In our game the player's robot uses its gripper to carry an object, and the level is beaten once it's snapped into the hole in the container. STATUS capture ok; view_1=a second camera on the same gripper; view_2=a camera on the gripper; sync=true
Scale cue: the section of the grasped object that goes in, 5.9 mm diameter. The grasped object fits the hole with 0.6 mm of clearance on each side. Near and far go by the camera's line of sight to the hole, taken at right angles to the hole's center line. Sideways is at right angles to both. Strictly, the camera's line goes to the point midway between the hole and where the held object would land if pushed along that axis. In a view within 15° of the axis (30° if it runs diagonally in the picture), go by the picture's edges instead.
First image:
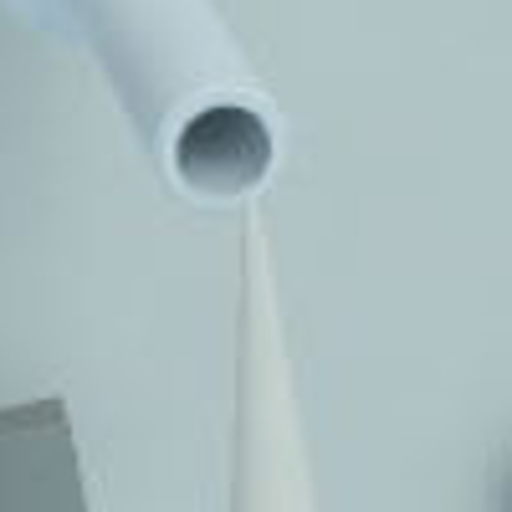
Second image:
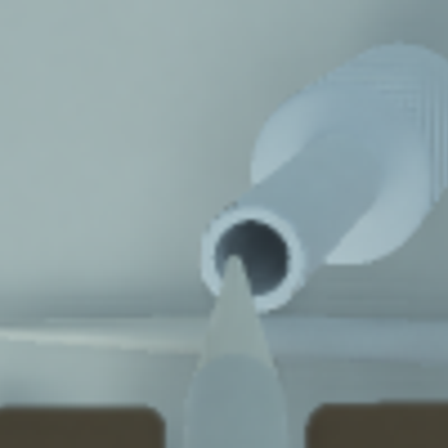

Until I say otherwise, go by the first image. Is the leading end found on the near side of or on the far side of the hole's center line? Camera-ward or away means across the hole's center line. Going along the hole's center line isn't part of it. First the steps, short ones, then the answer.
The first image: leading end at (251, 206), hole at (224, 151)
The second image: leading end at (234, 261), hole at (251, 258)
Let g be the gap along the axis, d the offset away from the first image's camera, and s the offset to the right in the first image
s ≈ -0.3 mm
In the first image it looks 4.2 mm out along the axis: 0.42 g + 0.91 d = 4.2
In the second image it looks 1.3 mm out along the axis: 0.26 g - 0.45 d + 0.85 s = 1.3
Solving: g = 7.8 mm, d = 1.0 mm
Final answer: far side

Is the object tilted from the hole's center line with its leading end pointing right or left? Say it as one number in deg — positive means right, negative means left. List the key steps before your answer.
Leading end at (251, 206)
30 mm back along its center line: (267, 427)
If it were straight, that would be at (364, 399)
The difference has a component of 98.4 px left
At about 16.66 px/mm, that's 98.4 / 16.66 = 5.9 mm
Its tail end leans asin(5.9 / 30) = 11° that way, so its leading end points right
Final answer: 11

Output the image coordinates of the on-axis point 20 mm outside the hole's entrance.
(290, 263)

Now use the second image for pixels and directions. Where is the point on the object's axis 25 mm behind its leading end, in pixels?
(235, 319)

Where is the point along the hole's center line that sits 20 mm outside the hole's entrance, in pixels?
(204, 302)

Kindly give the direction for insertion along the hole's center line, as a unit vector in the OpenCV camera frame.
[0.19, -0.08, 0.98]

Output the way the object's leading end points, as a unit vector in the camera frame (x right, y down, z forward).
[-0.02, -0.07, 1.00]

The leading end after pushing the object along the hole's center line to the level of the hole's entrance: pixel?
(251, 246)

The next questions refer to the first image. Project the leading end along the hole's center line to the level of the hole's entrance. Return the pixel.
(227, 165)
